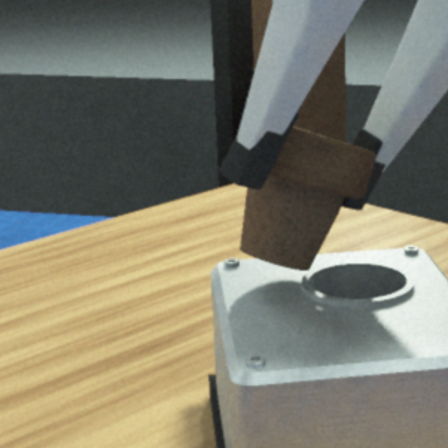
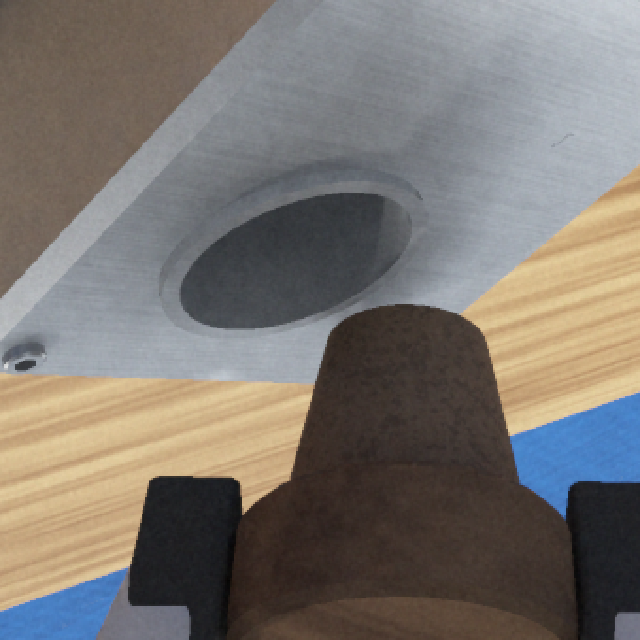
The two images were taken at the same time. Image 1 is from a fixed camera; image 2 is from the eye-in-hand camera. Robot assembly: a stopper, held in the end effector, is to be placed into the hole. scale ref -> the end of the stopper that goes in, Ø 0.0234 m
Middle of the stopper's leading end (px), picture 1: [274, 259]
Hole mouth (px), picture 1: [357, 280]
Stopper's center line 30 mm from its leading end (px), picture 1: [310, 142]
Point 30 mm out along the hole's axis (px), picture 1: [357, 160]
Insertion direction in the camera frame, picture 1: [0.01, 0.95, 0.30]
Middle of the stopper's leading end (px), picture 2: [406, 348]
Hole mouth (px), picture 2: [299, 264]
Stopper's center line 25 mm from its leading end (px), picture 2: [403, 581]
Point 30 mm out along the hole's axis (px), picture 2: [401, 562]
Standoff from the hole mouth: 5 mm
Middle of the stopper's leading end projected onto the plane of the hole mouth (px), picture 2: [393, 312]
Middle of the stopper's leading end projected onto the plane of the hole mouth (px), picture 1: [275, 276]

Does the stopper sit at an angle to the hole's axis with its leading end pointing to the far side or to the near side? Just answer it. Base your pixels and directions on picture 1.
Near side

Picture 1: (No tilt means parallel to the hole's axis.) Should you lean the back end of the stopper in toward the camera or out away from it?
toward

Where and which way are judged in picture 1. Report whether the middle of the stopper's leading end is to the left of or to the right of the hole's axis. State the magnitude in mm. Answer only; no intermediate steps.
Left, 20 mm

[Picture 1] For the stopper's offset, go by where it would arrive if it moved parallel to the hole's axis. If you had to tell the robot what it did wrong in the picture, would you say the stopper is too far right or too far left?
I'd say it's too far left.

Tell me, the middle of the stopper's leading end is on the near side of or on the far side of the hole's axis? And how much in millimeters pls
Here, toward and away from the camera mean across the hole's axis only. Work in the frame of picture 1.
Far side, 3 mm

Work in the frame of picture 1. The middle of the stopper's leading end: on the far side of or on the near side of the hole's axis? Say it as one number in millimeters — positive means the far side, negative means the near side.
3

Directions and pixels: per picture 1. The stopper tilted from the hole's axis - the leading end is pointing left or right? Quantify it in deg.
Left, 18°

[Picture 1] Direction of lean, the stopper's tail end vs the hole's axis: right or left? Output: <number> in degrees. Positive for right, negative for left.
18
